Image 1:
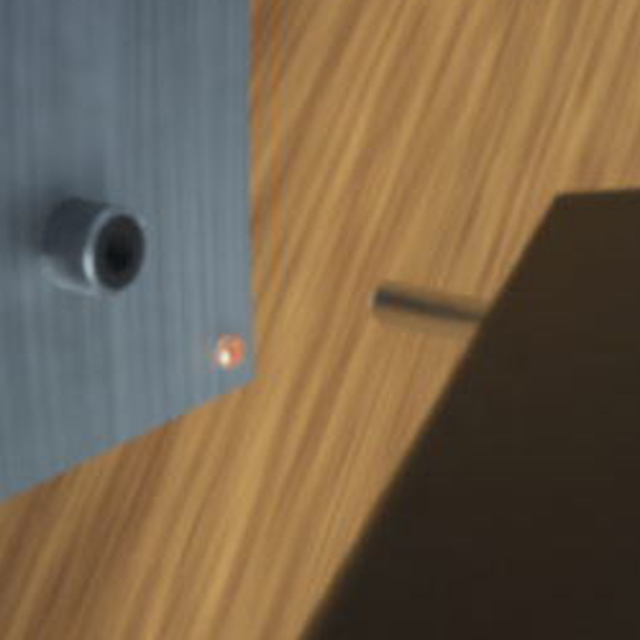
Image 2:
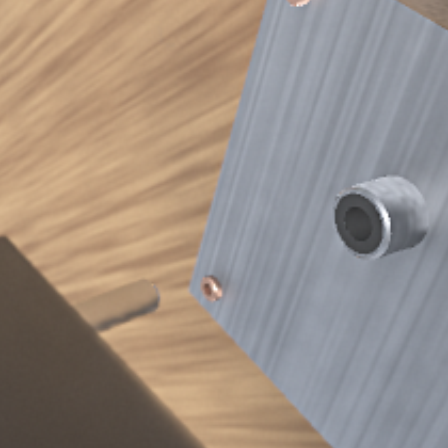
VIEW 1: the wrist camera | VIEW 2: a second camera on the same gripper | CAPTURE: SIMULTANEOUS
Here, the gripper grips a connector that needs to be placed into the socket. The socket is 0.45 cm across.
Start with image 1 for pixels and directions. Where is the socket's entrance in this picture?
[119, 252]

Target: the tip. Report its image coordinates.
[379, 300]

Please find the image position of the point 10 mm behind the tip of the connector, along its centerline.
[475, 320]

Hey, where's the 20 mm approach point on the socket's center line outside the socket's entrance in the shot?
[276, 281]

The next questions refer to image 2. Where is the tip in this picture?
[151, 293]

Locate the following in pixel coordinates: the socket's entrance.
[358, 223]

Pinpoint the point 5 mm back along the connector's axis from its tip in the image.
[116, 307]

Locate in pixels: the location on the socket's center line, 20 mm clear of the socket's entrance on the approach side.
[230, 262]

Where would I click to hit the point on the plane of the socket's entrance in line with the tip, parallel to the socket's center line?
[363, 229]

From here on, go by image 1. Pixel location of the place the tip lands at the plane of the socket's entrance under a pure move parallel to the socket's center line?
[113, 251]

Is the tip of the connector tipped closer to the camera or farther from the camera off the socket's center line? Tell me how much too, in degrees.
farther, 4°

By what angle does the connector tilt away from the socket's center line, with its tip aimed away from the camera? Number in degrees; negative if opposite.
+4

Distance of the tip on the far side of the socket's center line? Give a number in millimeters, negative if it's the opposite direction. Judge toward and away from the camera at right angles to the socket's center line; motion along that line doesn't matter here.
-1.0

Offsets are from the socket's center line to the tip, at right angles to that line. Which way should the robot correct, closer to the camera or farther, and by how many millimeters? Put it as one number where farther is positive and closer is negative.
+1.0 mm

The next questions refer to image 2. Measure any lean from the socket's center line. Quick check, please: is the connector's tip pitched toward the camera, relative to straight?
No

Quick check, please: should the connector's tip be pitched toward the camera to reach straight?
Yes

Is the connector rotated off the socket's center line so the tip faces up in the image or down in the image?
up
